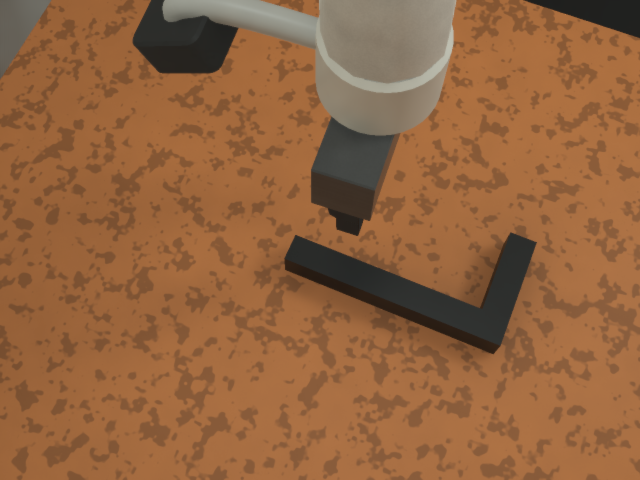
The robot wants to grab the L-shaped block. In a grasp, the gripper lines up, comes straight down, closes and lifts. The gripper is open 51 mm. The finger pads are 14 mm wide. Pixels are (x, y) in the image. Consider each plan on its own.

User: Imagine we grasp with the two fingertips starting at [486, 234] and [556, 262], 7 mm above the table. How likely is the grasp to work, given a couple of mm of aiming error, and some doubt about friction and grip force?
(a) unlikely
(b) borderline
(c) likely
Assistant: c

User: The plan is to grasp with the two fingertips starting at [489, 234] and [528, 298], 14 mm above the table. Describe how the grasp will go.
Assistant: It's held firmly, and lifts cleanly.

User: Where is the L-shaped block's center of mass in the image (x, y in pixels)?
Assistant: [425, 290]

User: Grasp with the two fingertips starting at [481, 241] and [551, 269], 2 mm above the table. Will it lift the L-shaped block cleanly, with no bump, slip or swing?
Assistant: Yes.

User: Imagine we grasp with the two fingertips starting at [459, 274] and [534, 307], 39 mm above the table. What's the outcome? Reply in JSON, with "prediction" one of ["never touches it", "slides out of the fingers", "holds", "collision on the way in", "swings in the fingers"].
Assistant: {"prediction": "never touches it"}

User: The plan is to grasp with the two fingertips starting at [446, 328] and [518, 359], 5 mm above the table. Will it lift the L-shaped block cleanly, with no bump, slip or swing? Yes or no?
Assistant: No

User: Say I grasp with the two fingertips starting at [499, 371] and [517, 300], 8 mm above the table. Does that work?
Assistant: No

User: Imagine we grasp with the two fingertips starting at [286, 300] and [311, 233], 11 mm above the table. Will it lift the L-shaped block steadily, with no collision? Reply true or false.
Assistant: true

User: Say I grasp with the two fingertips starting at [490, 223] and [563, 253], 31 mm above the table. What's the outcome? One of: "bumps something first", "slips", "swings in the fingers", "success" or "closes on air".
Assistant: closes on air
